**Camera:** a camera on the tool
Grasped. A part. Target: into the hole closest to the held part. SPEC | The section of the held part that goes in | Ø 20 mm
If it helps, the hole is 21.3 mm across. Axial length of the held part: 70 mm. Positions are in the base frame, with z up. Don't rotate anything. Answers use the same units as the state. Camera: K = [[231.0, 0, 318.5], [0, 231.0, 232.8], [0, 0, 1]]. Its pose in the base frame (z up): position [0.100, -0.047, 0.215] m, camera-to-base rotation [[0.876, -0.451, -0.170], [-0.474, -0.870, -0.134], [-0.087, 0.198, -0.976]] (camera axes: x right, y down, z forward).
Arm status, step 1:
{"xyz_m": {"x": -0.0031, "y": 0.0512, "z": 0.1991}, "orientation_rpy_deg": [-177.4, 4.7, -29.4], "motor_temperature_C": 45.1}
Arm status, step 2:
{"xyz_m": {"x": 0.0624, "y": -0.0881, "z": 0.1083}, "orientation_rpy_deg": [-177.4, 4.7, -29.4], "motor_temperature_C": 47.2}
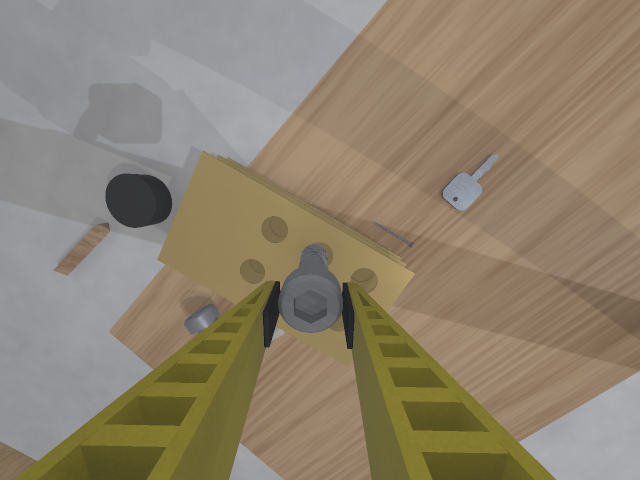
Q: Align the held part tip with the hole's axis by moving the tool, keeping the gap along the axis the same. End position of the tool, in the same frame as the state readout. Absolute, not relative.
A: {"x": 0.0653, "y": -0.0905, "z": 0.1083}
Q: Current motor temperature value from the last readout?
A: 47.2 C
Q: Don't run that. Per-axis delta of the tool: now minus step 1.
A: {"x": 0.0655, "y": -0.1393, "z": -0.0908}
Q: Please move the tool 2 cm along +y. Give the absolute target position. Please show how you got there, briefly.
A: Now at {"x": 0.0624, "y": -0.0881, "z": 0.1083}
Move by {"x": 0.0000, "y": 0.0200, "z": 0.0000}
x: 0.0624 + 0.0000 = 0.0624
y: -0.0881 + 0.0200 = -0.0681
z: 0.1083 + 0.0000 = 0.1083
Final answer: {"x": 0.0624, "y": -0.0681, "z": 0.1083}
